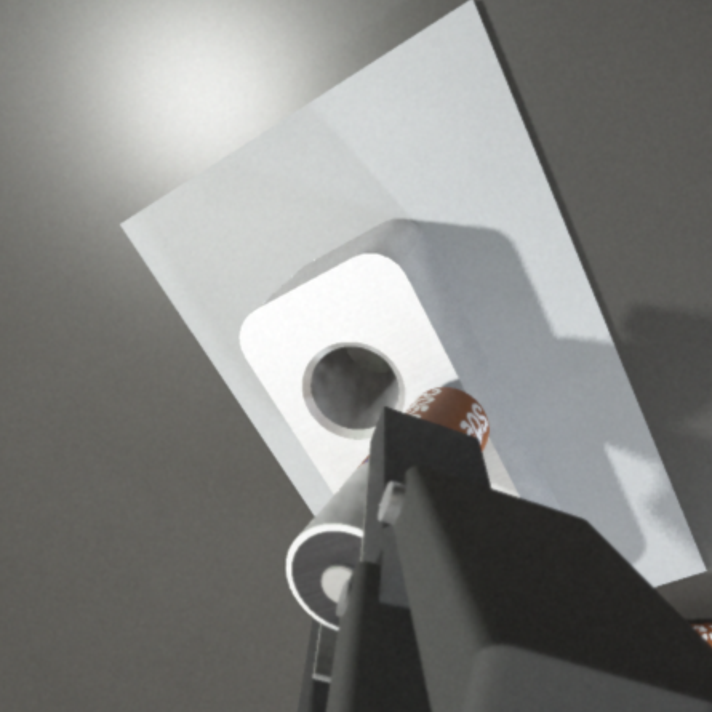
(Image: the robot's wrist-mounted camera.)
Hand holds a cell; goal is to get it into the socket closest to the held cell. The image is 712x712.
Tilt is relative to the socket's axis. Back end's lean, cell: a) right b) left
b
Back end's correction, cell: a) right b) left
a
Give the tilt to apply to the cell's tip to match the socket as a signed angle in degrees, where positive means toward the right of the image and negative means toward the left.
-10°
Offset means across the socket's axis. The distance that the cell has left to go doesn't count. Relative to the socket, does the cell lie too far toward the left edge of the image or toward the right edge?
It lies too far toward the right edge.
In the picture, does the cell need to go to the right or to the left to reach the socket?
It needs to go to the left.
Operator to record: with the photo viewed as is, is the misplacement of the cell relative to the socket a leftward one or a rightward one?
Rightward
